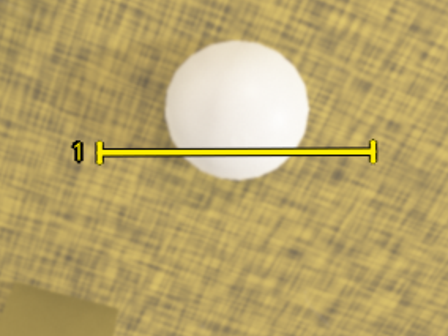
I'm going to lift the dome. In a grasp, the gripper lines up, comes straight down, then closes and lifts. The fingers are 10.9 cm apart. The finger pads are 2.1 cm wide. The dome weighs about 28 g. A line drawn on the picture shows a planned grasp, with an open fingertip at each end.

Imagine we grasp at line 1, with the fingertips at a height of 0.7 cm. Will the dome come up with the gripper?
Yes.
